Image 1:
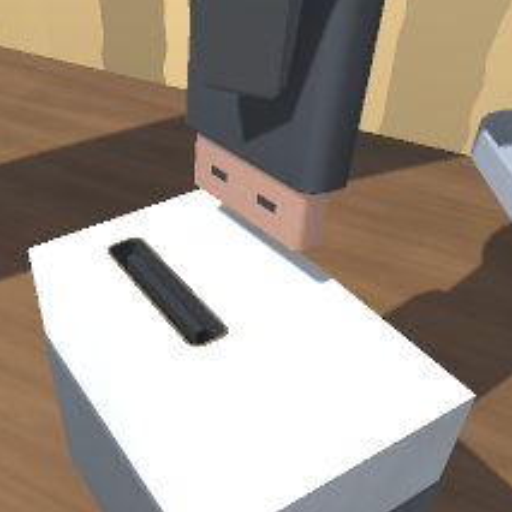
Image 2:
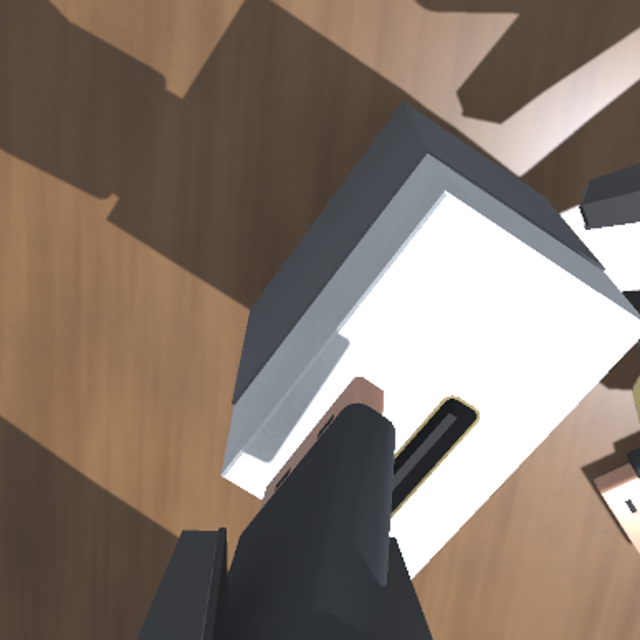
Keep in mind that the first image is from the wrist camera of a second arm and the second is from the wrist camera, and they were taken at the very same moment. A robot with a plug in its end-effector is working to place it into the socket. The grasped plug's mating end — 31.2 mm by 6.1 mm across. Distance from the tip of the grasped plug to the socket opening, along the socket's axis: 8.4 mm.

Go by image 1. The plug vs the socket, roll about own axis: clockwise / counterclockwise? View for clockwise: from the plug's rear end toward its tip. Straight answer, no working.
Counterclockwise
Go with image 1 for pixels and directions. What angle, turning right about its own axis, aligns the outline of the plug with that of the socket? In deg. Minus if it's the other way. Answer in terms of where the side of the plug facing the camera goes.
-2
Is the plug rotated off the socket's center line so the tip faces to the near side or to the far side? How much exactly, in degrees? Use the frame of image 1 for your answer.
7° to the near side
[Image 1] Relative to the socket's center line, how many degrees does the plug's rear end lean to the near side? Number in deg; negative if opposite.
-7
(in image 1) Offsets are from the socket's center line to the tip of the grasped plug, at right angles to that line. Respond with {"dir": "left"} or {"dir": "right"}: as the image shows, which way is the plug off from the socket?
{"dir": "right"}
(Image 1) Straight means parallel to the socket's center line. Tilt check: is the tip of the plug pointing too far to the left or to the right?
left
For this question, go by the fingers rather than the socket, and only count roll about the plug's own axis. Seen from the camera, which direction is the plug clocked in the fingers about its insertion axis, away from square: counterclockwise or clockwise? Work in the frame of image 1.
clockwise
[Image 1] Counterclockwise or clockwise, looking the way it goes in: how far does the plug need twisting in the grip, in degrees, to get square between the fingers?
counterclockwise, 32 degrees
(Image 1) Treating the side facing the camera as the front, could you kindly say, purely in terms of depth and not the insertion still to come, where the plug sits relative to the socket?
Behind it
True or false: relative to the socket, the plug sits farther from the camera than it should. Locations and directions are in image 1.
True
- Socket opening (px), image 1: [163, 287]
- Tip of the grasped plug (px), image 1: [252, 211]
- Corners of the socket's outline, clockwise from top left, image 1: [106, 248], [137, 236], [228, 332], [193, 347]
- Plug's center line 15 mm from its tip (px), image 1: [261, 133]
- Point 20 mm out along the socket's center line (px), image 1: [159, 192]
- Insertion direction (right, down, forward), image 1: [0.02, 0.73, 0.68]
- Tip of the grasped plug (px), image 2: [323, 443]
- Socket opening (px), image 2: [413, 463]
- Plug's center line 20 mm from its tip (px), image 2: [306, 525]
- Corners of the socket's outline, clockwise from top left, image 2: [450, 395], [480, 414], [378, 528], [349, 510]
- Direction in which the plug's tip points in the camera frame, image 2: [0.20, -0.29, 0.94]
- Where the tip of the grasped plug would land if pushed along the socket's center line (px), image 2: [323, 414]
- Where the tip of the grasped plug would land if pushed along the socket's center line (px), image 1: [249, 248]
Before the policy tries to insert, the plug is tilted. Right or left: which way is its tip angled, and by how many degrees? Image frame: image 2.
Right, 7 degrees
